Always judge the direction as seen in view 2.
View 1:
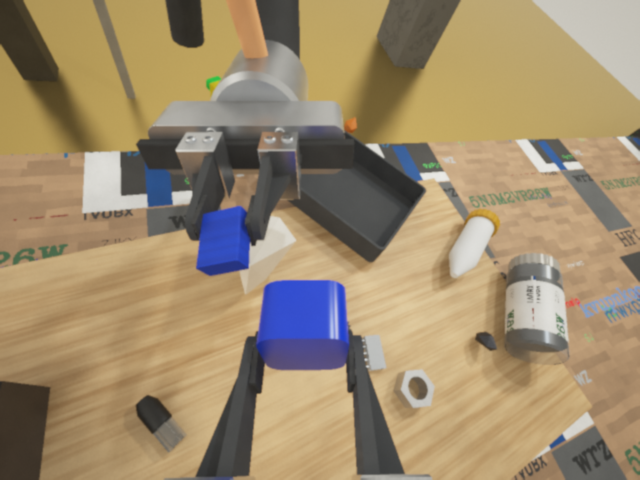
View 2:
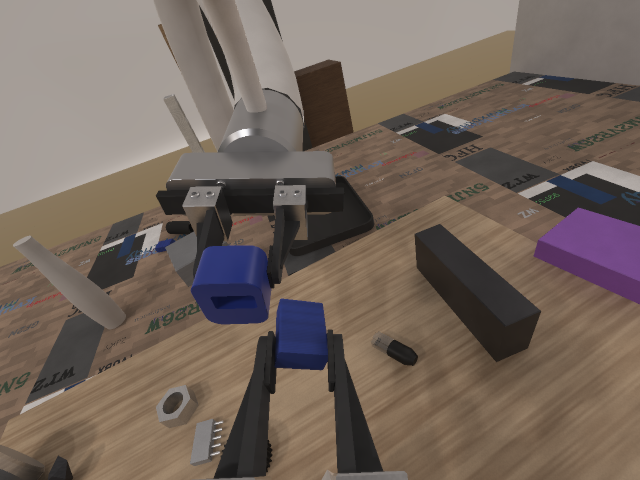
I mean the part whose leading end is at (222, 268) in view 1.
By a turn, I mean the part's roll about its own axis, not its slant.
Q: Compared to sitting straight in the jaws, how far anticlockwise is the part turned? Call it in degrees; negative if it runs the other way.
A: -16

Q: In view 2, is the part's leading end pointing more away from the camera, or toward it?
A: Away
